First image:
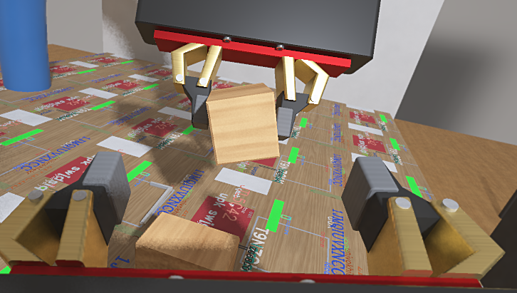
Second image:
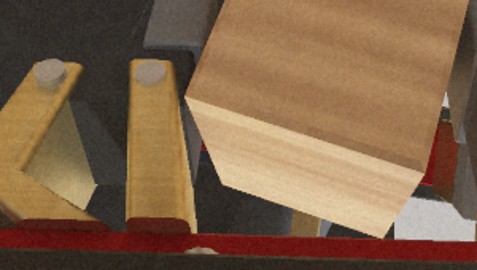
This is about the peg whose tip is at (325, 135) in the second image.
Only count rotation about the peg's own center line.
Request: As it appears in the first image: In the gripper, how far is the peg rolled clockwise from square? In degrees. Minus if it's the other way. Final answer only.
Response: -17
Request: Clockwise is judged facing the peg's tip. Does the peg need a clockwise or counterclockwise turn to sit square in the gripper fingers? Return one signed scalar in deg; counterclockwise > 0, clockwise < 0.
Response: -17
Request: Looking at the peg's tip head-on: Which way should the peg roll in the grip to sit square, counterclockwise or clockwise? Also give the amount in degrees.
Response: 17° clockwise
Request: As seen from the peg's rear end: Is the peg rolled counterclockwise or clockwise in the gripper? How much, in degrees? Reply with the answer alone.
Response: 17° clockwise
